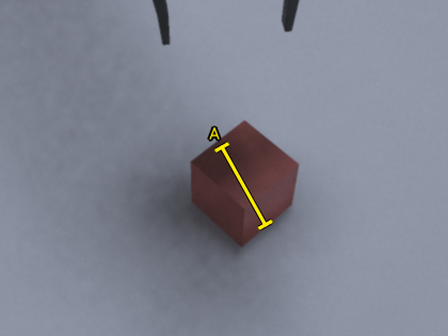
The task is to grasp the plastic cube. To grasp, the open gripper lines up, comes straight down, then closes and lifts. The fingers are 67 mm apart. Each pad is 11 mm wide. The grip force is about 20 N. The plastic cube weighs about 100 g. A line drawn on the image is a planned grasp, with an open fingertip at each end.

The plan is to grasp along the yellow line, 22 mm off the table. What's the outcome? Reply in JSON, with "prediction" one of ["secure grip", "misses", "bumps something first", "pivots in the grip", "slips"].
{"prediction": "secure grip"}
